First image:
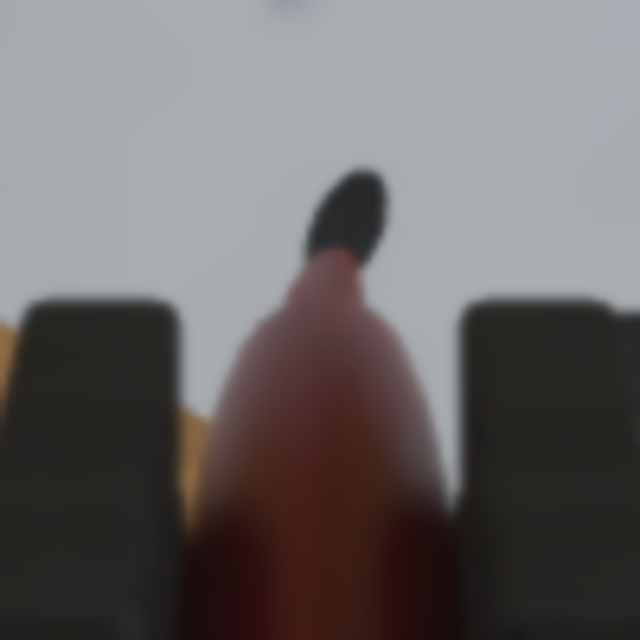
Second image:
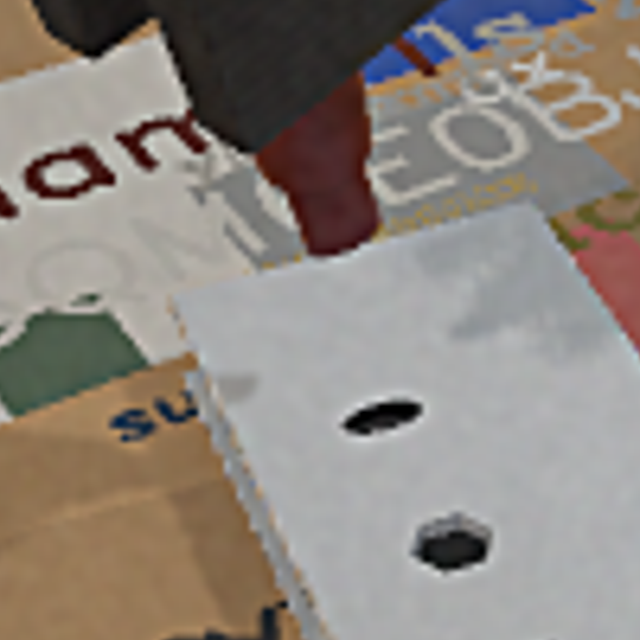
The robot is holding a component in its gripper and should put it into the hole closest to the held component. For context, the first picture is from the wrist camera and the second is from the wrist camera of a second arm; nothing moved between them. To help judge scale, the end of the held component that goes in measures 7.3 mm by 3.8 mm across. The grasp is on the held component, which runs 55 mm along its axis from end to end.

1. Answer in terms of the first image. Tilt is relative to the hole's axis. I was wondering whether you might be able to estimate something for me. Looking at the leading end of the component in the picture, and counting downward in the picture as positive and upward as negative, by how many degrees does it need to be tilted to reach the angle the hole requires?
+12.0°
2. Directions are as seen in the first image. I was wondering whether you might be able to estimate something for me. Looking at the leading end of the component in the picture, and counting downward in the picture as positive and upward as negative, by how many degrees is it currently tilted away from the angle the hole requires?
-12.0°
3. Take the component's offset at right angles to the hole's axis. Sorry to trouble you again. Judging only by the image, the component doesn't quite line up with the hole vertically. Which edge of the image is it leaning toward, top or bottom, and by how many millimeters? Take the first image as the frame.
Bottom, 1 mm
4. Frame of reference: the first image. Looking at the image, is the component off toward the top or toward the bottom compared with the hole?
It's off toward the bottom of the image.
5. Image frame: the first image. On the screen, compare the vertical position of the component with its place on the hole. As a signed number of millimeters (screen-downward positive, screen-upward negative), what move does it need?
-1 mm
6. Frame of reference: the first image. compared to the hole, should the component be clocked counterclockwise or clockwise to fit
clockwise
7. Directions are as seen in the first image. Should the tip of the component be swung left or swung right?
It should be swung right.
